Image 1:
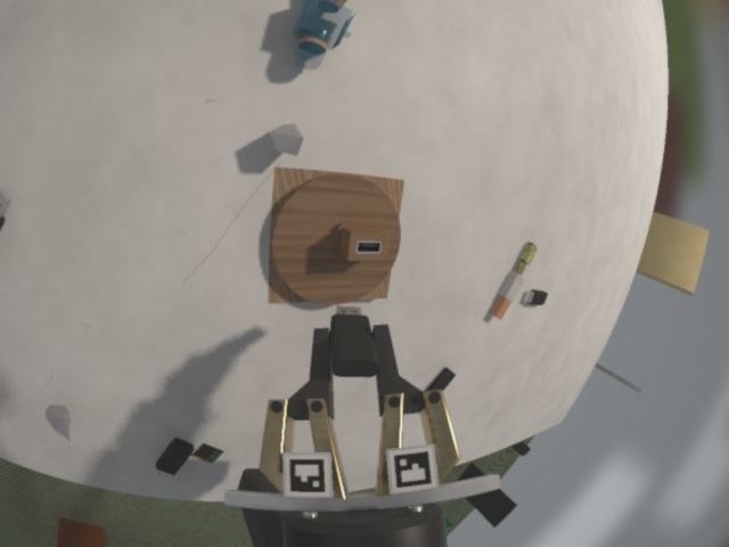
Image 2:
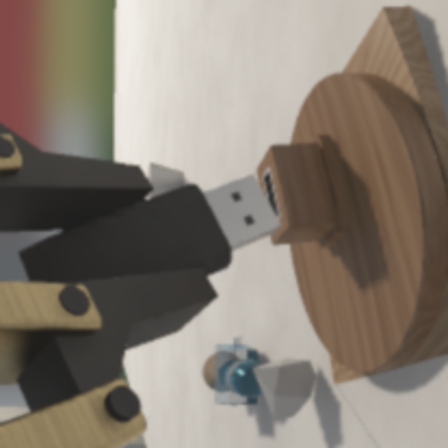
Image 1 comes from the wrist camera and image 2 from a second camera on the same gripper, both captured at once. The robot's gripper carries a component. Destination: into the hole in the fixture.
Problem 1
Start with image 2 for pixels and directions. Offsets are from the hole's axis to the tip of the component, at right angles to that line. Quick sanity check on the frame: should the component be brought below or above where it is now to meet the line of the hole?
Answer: Above

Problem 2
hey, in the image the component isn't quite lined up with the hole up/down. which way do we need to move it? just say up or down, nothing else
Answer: up

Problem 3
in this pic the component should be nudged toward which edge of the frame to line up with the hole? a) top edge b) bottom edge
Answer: a

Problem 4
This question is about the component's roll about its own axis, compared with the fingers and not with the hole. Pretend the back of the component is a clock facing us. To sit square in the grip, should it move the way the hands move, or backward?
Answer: It should move backward, 7.7°.

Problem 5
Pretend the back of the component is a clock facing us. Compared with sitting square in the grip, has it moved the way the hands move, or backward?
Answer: It has moved the way the hands move, 7.7°.

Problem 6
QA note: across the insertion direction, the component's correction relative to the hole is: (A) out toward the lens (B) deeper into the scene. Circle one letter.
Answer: B

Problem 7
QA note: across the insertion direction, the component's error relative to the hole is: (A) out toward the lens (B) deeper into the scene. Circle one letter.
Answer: A

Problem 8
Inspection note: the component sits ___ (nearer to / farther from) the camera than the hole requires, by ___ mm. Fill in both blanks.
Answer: Nearer to, 31.6 mm

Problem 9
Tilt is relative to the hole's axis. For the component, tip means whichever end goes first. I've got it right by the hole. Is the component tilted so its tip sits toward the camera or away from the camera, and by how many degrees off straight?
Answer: Tip away from the camera, 6.6°

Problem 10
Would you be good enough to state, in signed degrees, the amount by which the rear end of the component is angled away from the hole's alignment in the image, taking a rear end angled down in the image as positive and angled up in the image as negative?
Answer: +15.3°

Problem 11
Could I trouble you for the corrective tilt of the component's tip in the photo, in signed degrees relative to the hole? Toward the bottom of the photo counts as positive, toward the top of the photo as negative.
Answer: +15.3°

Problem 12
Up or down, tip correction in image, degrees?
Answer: Down 15.3°
